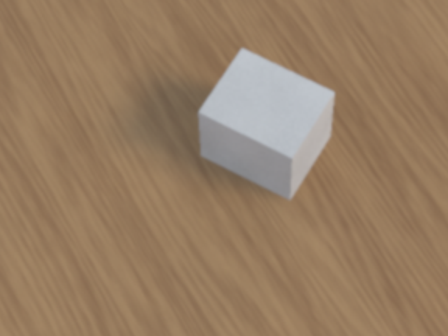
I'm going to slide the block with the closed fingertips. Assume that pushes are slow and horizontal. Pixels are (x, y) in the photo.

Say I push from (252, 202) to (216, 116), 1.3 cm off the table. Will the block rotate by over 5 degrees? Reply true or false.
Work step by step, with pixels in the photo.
In the photo, it goes mostly up.
The center of mass is at (266, 124).
The push's line passes left of the center of mass.
Pushing up, left of the center of mass, turns it clockwise.
Answer: true
